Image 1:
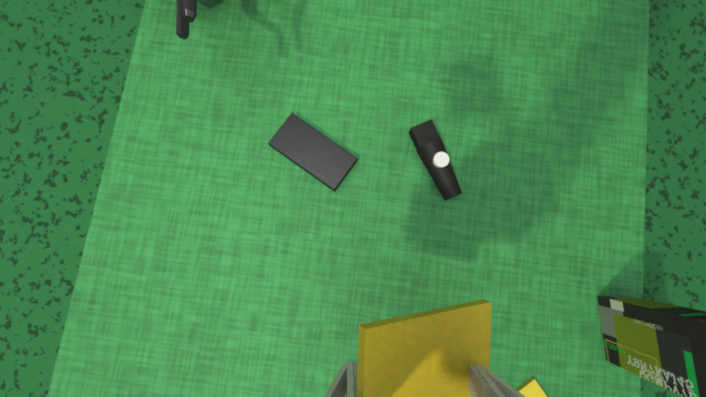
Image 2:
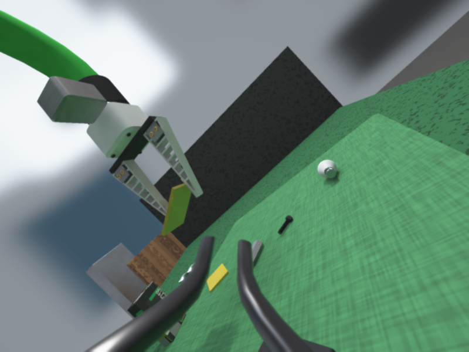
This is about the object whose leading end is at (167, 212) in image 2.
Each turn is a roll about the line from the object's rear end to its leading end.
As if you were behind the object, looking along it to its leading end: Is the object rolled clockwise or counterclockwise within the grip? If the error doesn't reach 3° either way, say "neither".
clockwise
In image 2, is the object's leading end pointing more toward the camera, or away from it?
toward
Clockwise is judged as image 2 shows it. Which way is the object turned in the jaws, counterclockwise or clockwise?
counterclockwise
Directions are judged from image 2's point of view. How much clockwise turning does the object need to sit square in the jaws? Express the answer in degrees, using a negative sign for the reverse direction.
+29
